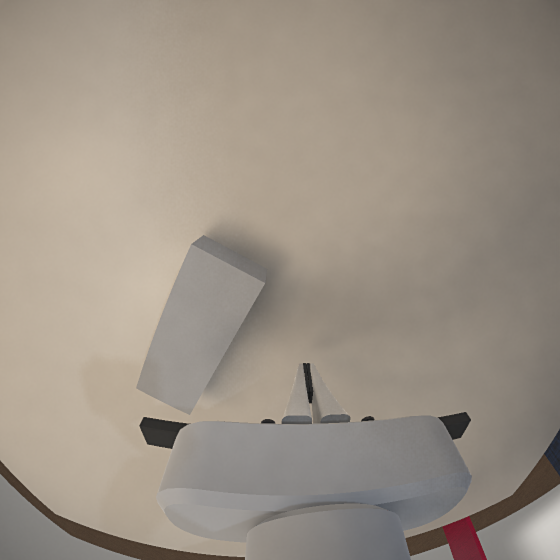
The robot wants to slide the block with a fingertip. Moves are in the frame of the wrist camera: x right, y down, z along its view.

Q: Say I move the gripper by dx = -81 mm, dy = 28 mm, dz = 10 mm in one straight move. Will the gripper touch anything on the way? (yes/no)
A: yes
